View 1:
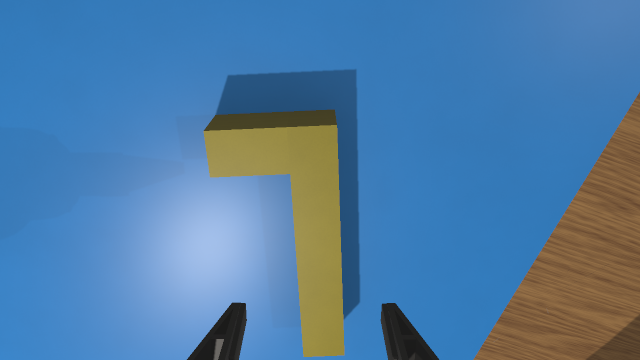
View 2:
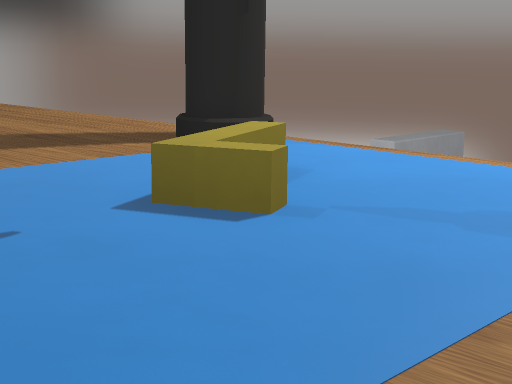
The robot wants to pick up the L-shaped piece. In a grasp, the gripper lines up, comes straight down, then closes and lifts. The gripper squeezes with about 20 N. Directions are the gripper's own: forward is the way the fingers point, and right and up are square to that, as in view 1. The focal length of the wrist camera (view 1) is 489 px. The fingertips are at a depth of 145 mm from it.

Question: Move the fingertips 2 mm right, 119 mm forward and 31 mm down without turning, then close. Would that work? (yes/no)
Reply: yes

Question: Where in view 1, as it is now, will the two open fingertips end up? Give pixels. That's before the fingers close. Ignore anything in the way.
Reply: [281, 221] and [355, 221]

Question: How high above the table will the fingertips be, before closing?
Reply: 19 mm
